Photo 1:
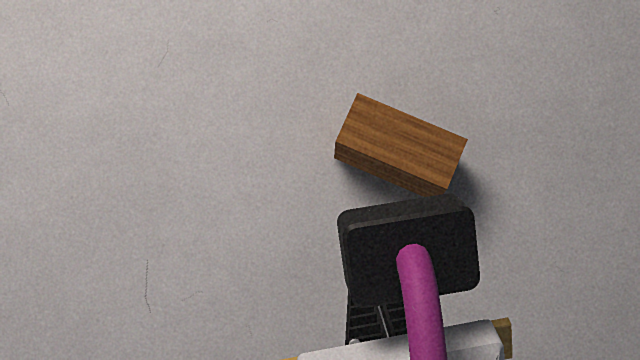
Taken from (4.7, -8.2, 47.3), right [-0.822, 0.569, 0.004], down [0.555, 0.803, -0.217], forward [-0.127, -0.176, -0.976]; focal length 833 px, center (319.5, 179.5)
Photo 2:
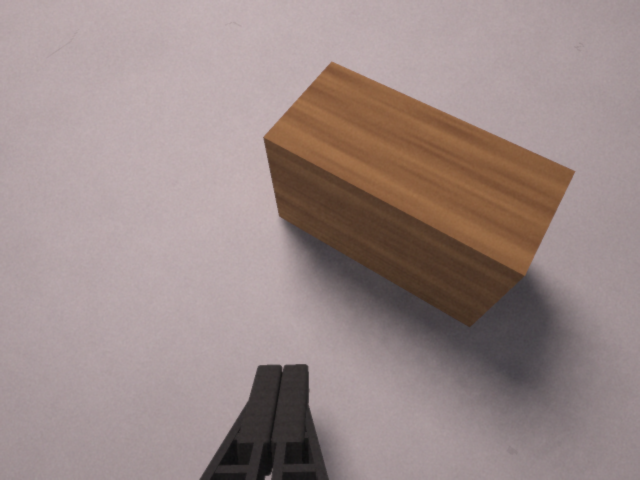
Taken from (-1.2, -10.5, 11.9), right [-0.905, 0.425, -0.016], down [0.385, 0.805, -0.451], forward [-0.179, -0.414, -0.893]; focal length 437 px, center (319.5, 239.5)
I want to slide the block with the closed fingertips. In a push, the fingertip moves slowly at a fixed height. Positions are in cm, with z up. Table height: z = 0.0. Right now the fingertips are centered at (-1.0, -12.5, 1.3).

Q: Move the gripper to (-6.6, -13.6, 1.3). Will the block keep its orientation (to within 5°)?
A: No.

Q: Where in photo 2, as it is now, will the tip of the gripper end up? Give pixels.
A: (458, 249)
